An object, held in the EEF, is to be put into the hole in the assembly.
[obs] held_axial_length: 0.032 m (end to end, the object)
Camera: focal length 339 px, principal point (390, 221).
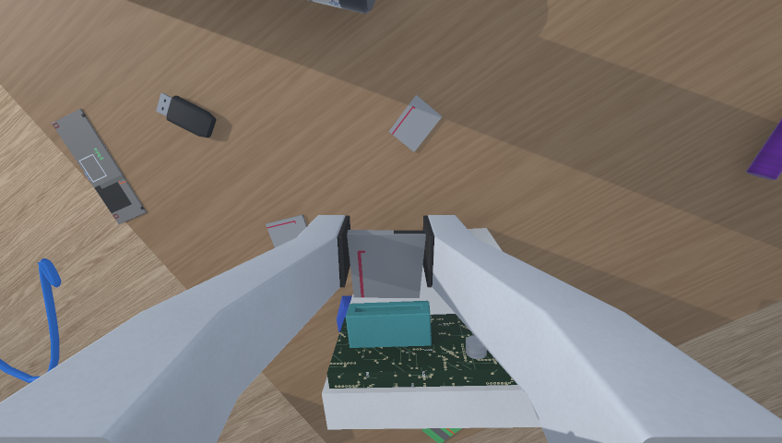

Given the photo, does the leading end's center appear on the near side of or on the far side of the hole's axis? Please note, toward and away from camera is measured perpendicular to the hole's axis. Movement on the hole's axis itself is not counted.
near side
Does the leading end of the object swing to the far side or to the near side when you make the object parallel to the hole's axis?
near side
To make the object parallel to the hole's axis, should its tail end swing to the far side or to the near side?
far side
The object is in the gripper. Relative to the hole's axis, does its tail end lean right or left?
right
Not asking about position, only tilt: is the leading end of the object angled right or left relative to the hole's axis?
left
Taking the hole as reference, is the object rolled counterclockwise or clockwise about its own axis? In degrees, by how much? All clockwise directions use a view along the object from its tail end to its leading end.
2 degrees counterclockwise
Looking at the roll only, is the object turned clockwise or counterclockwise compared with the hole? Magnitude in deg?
2 degrees counterclockwise
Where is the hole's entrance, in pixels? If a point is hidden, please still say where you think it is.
(388, 308)
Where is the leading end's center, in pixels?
(386, 295)
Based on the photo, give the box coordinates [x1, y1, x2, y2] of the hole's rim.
[355, 304, 421, 311]
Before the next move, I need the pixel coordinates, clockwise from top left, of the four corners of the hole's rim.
(356, 307), (420, 304), (421, 309), (355, 311)
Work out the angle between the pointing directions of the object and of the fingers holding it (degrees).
69
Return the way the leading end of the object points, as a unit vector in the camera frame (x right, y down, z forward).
[-0.01, 0.75, 0.66]
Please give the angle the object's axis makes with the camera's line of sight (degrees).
37
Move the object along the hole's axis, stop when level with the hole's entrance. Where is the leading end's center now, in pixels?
(388, 311)
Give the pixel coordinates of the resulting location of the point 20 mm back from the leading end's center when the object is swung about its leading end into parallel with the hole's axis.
(382, 245)
